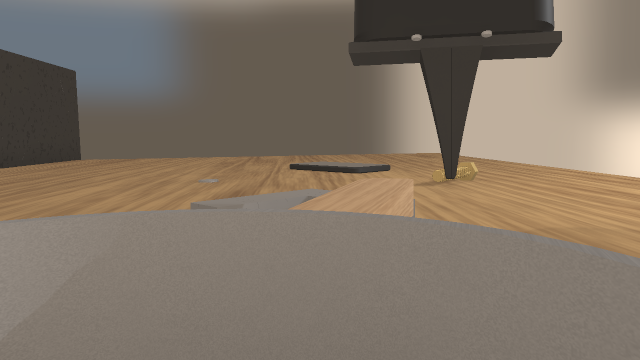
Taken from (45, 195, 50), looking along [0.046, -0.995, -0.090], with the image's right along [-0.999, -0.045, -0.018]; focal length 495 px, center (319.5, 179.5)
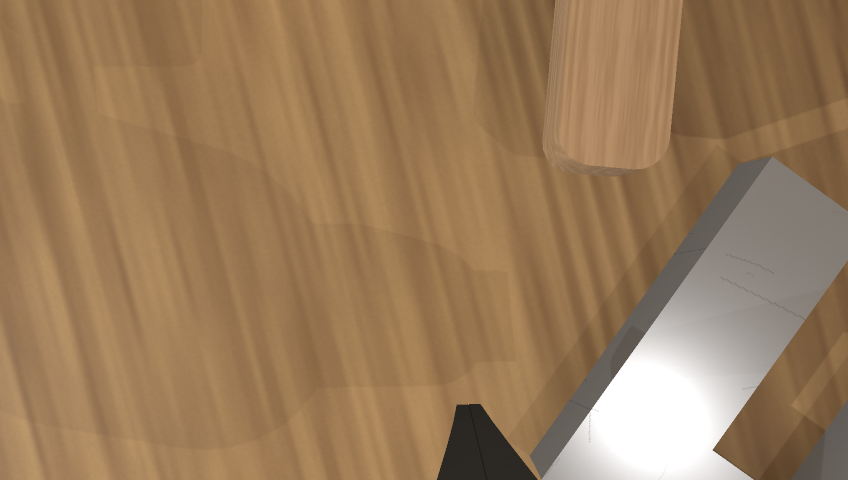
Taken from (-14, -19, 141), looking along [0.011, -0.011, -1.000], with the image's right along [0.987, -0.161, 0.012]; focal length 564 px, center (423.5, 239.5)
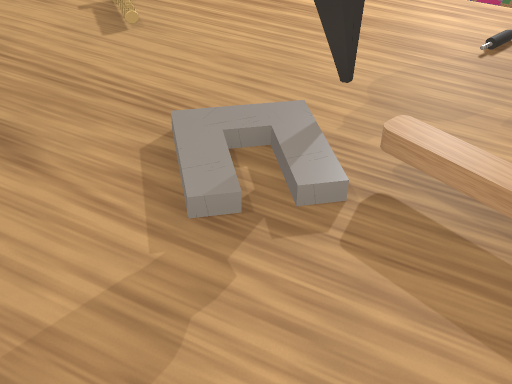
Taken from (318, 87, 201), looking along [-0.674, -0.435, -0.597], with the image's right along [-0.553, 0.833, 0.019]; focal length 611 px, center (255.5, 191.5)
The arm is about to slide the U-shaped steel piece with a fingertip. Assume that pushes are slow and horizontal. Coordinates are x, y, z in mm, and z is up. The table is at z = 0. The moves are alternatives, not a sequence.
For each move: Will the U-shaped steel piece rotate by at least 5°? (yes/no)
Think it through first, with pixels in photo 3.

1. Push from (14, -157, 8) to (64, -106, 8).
Center of mass: (251, 148)
Path: (200, 80) to (216, 133)
Looking along the push, its line passes 18 mm right of the center of mass.
Pushing on the right turns it counterclockwise.
Answer: yes

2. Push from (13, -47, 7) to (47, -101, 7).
Center of mass: (251, 148)
Path: (341, 128) to (238, 124)
Looking along the push, its line passes 26 mm right of the center of mass.
Pushing on the right turns it counterclockwise.
Answer: yes

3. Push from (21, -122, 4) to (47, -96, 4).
Center of mass: (251, 148)
Path: (234, 103) to (244, 131)
Looking along the push, its line passes 1 mm left of the center of mass.
That leaves almost no lever to turn it.
Answer: no

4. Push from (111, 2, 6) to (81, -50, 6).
Center of mass: (251, 148)
Path: (338, 246) to (280, 180)
Looking along the push, its line passes 1 mm right of the center of mass.
That leaves almost no lever to turn it.
Answer: no

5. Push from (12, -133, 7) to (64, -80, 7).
Center of mass: (251, 148)
Path: (229, 90) to (251, 148)
The line of the push goes through the center of mass.
That leaves almost no lever to turn it.
Answer: no

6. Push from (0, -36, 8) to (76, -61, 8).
Center of mass: (251, 148)
Path: (366, 124) to (267, 166)
Looking along the push, its line passes 21 mm left of the center of mass.
Pushing on the left turns it clockwise.
Answer: yes

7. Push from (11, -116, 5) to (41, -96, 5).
Center of mass: (251, 148)
Path: (251, 99) to (251, 127)
The line of the push goes through the center of mass.
That leaves almost no lever to turn it.
Answer: no

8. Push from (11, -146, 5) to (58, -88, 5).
Center of mass: (251, 148)
Path: (215, 87) to (245, 142)
The line of the push goes through the center of mass.
That leaves almost no lever to turn it.
Answer: no
